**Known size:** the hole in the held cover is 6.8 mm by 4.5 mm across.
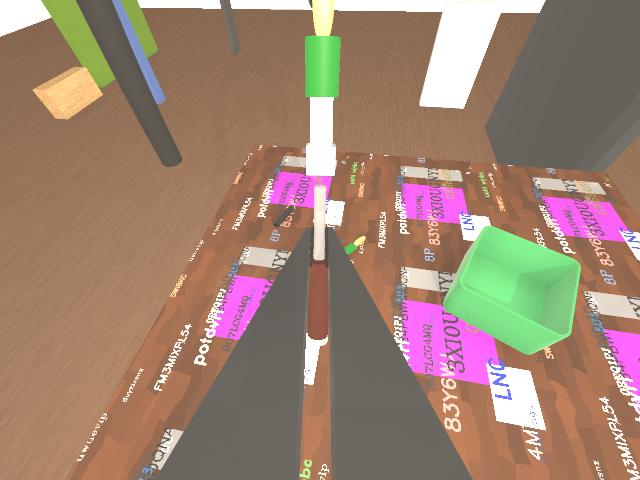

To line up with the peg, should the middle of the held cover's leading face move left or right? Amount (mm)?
0 mm
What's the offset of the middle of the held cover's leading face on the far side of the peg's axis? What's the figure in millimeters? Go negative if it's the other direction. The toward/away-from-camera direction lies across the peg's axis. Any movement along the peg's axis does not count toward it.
0
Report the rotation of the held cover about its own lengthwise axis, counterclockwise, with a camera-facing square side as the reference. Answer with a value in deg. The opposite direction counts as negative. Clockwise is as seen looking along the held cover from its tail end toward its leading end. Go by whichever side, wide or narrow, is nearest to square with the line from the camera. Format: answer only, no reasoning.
0
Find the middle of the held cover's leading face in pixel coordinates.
(320,172)
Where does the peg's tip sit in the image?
(320,185)
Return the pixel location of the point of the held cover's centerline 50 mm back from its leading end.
(322,52)
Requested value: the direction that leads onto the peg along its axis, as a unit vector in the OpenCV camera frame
[-0.02, 0.89, 0.45]
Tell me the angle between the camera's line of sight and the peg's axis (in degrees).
75 degrees
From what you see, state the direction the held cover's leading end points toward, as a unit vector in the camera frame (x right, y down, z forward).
[-0.02, 0.89, 0.46]
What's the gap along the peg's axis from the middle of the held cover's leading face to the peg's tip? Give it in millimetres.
6 mm
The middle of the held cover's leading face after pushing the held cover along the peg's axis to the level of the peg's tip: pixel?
(320,185)
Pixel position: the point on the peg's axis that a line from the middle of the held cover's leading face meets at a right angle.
(320,172)
